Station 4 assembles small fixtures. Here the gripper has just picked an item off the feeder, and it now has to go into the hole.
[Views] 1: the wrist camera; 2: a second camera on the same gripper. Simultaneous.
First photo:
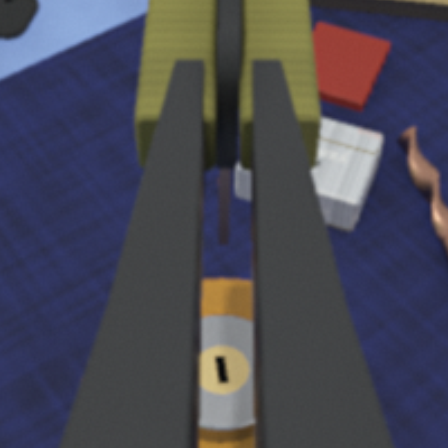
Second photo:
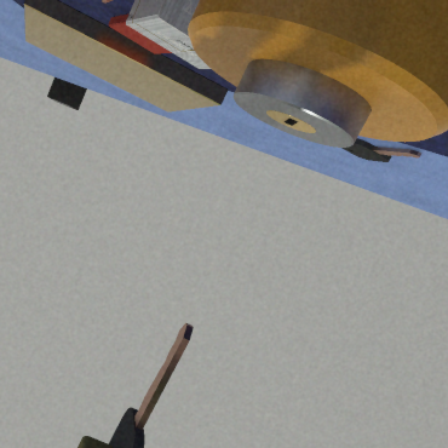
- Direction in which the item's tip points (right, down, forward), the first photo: [-0.02, 0.74, 0.67]
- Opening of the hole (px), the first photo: (221,369)
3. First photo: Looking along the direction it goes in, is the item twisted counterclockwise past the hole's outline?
No.
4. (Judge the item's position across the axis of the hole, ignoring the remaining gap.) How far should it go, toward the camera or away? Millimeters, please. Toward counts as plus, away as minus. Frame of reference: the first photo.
-2.9 mm
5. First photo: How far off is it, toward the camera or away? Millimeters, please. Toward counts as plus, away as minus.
+2.9 mm
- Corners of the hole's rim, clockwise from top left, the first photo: (214,356), (224,355), (228,382), (218,383)
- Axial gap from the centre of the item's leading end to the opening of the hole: 55.9 mm
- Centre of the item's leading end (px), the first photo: (223,240)
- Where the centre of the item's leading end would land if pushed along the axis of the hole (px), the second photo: (293,120)
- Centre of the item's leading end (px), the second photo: (189,325)
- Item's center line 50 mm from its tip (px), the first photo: (228,23)
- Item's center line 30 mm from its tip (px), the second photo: (139,420)
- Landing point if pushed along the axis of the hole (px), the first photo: (222,380)
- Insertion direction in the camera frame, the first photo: [-0.01, 0.74, 0.67]
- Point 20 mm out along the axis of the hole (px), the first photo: (221,326)
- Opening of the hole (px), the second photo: (290,121)
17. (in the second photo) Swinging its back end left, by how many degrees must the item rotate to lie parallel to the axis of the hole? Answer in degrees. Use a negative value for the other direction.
-1
